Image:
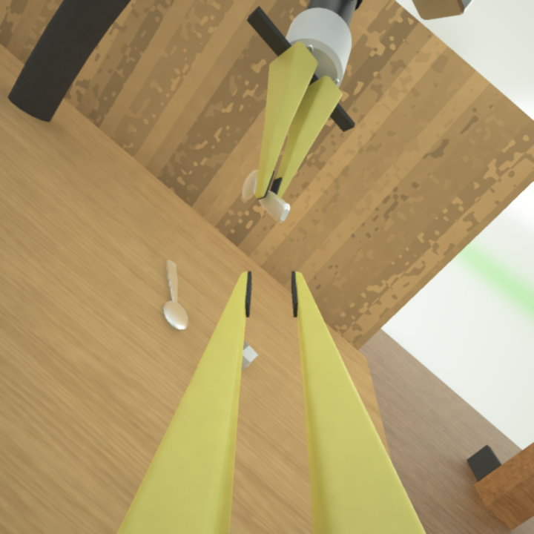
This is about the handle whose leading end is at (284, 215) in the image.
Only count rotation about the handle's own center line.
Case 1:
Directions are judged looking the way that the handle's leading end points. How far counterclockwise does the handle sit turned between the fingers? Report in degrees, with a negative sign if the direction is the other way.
-10
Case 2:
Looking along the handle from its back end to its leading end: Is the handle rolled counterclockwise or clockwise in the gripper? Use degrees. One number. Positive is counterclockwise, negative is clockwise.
-10
